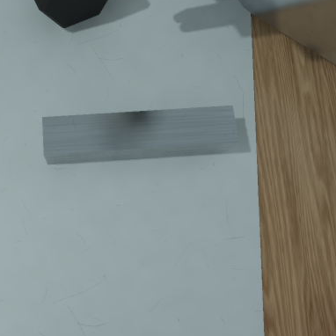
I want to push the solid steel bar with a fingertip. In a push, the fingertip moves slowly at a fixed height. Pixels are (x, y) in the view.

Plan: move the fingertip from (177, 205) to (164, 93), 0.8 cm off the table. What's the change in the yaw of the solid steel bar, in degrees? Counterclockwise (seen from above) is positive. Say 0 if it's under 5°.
43
